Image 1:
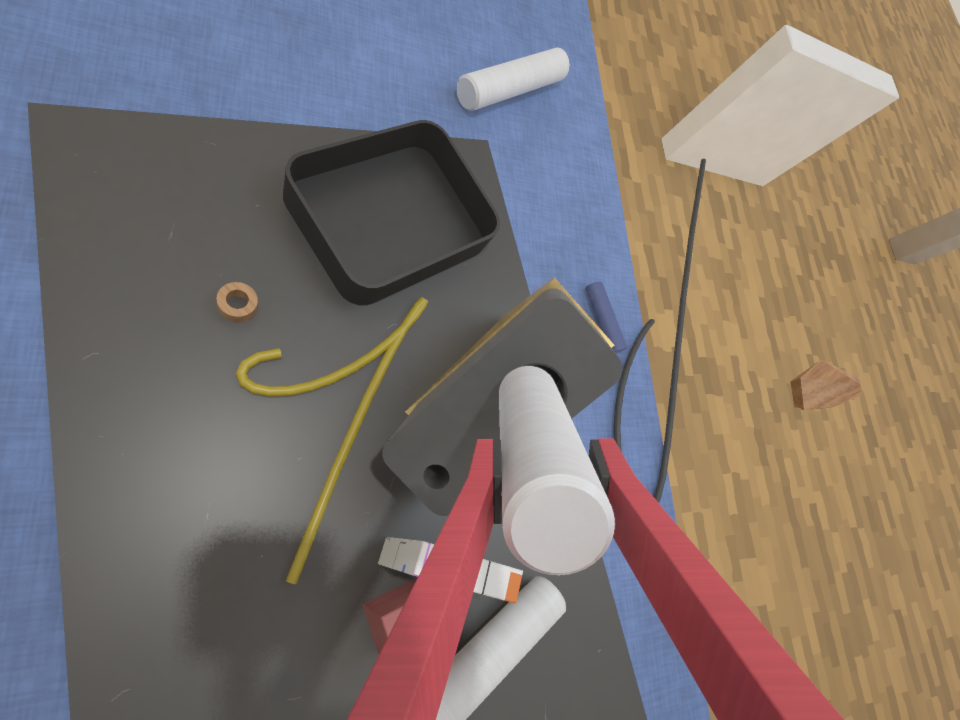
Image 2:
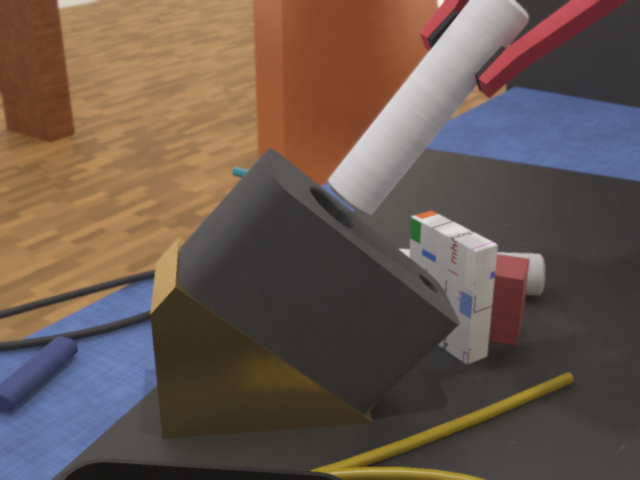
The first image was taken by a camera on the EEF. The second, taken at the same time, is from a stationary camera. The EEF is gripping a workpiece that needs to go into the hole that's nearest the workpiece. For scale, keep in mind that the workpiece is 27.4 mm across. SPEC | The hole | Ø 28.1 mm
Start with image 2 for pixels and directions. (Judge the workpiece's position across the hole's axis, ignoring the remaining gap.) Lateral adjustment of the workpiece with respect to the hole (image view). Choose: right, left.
Left
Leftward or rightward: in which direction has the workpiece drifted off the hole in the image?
Rightward
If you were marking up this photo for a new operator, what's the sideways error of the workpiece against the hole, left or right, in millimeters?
Right, 3.0 mm
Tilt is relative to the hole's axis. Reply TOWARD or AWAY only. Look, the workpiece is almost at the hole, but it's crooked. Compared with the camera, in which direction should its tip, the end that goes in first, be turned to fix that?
AWAY
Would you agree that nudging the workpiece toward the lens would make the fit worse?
Yes
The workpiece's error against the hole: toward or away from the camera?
Toward
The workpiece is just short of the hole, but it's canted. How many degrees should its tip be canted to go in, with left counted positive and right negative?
+5°
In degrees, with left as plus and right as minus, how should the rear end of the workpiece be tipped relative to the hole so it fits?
-5°
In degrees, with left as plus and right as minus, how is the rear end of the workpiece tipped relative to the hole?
+5°
